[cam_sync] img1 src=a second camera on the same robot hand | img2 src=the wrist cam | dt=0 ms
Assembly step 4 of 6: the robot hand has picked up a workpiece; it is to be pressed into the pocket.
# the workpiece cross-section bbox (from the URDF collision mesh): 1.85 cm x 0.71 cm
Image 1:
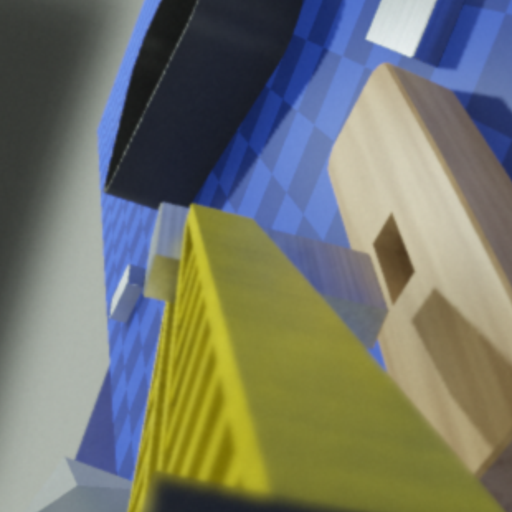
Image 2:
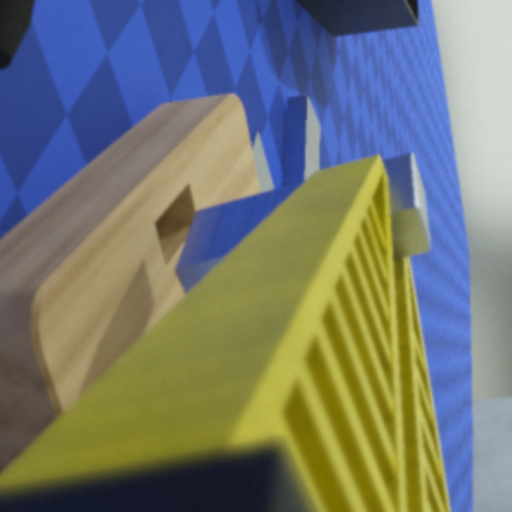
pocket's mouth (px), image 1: [392, 256]
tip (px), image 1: [372, 299]
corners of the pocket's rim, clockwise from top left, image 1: [391, 211], [415, 271], [393, 306], [372, 243]
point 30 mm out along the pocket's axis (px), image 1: [235, 202]
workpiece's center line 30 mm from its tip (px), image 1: [187, 254]
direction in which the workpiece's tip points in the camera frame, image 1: [0.97, 0.23, 0.10]
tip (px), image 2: [193, 258]
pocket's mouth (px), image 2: [177, 222]
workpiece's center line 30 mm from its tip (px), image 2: [385, 208]
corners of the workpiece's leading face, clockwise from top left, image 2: [195, 210], [210, 248], [191, 310], [172, 269]
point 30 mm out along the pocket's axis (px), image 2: [351, 203]
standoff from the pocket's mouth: 8 mm
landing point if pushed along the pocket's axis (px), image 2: [146, 262]
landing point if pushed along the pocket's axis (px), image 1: [413, 313]

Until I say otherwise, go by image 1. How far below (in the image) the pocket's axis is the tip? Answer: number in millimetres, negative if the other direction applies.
+8

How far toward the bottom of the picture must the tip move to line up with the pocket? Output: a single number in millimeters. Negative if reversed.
-8

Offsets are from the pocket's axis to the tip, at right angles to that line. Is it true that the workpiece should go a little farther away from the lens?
Yes

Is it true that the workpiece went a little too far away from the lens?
No

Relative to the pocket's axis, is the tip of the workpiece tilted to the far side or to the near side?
near side

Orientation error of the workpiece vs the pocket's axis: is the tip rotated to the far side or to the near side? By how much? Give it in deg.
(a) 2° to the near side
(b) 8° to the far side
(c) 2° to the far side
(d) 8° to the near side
d

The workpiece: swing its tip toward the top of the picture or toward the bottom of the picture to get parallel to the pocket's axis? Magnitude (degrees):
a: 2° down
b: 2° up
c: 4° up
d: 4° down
d

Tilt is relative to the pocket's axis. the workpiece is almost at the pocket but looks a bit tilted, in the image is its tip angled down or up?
its tip is angled up.

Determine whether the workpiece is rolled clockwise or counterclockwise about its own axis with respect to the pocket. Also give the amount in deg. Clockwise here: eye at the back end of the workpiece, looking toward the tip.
counterclockwise, 6°

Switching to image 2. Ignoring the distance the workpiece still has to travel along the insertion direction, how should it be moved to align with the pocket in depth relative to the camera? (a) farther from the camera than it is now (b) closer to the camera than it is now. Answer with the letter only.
a

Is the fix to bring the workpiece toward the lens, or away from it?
Away from the lens, 15 mm.
